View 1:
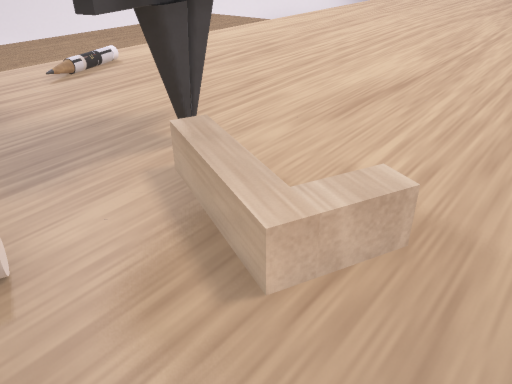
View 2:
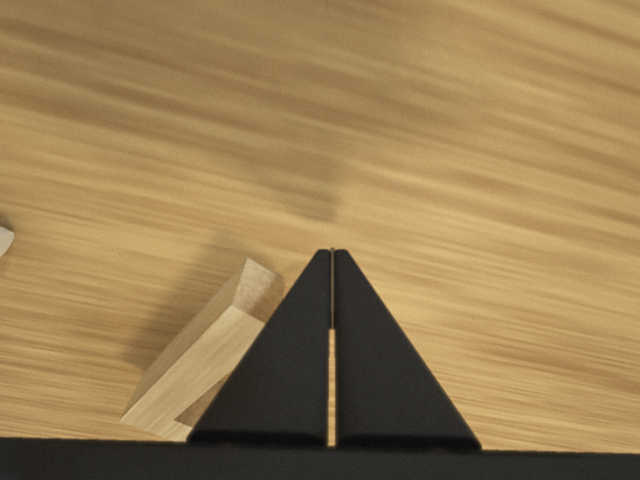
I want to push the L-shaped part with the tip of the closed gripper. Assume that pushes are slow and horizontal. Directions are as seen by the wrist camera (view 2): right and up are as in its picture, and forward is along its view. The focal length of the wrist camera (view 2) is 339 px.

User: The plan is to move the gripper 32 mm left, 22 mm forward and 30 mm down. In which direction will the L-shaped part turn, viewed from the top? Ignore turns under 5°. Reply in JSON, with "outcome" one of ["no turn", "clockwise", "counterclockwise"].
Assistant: {"outcome": "no turn"}
